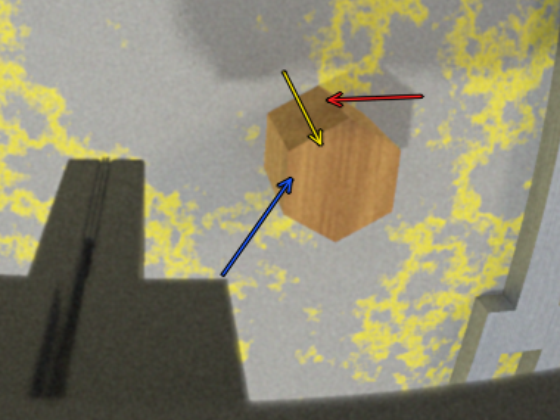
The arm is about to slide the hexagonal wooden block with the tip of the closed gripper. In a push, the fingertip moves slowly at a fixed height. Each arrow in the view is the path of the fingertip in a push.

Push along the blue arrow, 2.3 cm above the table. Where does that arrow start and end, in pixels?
From (223, 274) to (290, 179)

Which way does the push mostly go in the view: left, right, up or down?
up

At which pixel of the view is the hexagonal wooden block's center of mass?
(327, 159)

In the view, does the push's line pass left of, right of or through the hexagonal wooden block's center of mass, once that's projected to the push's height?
Left of it

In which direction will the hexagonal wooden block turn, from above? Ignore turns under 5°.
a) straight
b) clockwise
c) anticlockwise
b
